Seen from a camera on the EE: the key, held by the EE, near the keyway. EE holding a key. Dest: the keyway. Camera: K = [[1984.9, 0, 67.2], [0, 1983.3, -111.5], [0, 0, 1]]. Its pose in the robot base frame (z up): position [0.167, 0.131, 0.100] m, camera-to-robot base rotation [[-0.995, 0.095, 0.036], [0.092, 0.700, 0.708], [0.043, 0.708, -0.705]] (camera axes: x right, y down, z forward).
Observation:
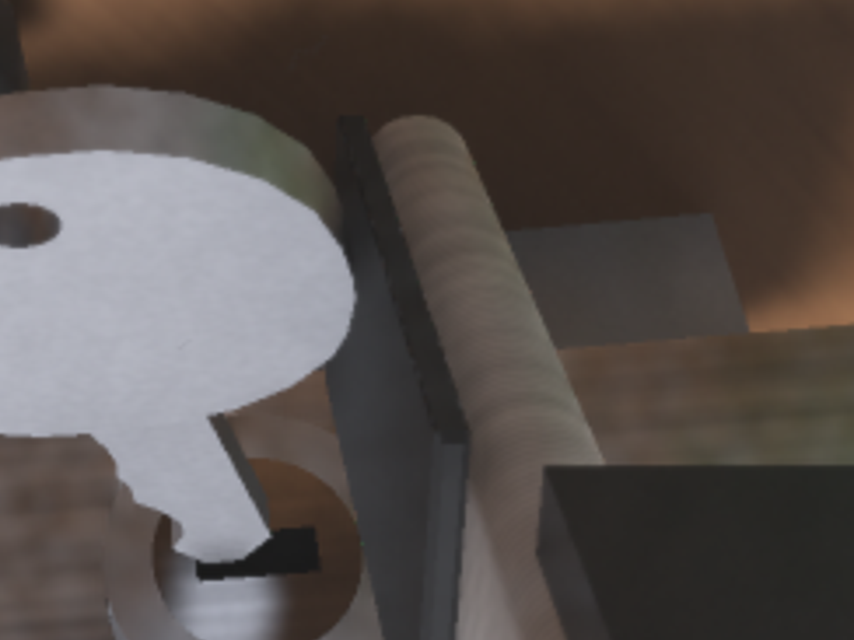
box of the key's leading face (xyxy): [205, 521, 241, 563]
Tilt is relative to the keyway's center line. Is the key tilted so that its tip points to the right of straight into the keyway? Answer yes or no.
yes
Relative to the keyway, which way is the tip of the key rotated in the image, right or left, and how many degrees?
Right, 10.9 degrees
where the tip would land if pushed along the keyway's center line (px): (223, 545)
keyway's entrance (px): (256, 554)
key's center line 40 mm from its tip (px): (38, 228)
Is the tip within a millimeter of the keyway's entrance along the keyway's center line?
yes
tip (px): (223, 542)
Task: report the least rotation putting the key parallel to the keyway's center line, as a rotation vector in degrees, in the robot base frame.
[4, 0, -11]
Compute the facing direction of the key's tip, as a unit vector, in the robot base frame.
[-0.19, 0.98, -0.07]
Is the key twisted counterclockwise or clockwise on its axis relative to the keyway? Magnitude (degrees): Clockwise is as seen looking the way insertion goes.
clockwise, 2.3 deg
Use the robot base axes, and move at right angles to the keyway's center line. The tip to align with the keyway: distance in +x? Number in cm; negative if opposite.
-0.20
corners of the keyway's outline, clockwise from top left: (193, 536), (315, 526), (321, 571), (197, 582)
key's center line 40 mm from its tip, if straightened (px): (192, 157)
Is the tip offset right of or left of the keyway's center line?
left
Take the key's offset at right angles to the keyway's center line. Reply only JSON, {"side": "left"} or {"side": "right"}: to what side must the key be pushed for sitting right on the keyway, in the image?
{"side": "right"}
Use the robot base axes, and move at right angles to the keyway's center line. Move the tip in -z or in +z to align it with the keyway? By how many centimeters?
+z, 0.07 cm
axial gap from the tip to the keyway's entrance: 0.04 cm
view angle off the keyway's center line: 26.0 deg
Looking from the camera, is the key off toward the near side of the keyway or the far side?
Far side
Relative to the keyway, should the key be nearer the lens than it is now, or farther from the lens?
Nearer
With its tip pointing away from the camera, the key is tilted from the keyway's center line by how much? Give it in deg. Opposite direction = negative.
4.4
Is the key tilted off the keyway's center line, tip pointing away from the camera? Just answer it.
yes
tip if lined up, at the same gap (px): (256, 550)
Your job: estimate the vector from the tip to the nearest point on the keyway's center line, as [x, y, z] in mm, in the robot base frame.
[-2.0, 0.0, 0.7]
